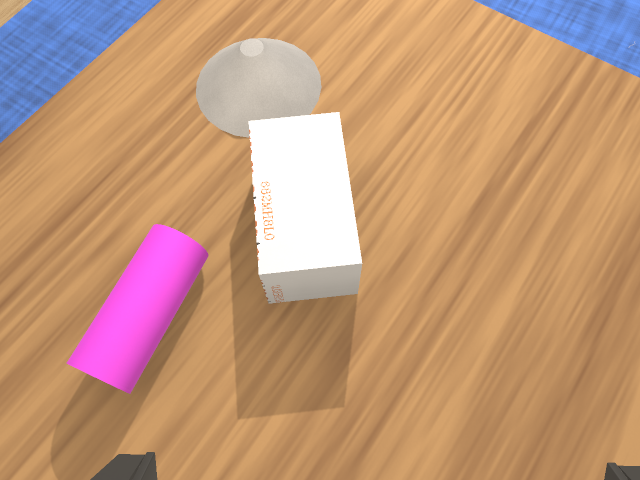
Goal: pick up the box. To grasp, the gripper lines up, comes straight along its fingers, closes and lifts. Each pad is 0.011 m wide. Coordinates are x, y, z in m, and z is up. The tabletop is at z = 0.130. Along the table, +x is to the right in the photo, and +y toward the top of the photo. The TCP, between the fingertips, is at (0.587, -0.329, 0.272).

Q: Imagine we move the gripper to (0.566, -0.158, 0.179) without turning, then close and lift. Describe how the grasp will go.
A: The fingers miss it, and close on air.

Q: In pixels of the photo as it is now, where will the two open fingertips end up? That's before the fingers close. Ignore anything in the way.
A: (212, 104) and (399, 105)

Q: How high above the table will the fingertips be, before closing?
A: 0.049 m

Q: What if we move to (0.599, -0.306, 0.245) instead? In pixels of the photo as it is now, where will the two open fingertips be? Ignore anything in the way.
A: (240, 385) and (582, 392)
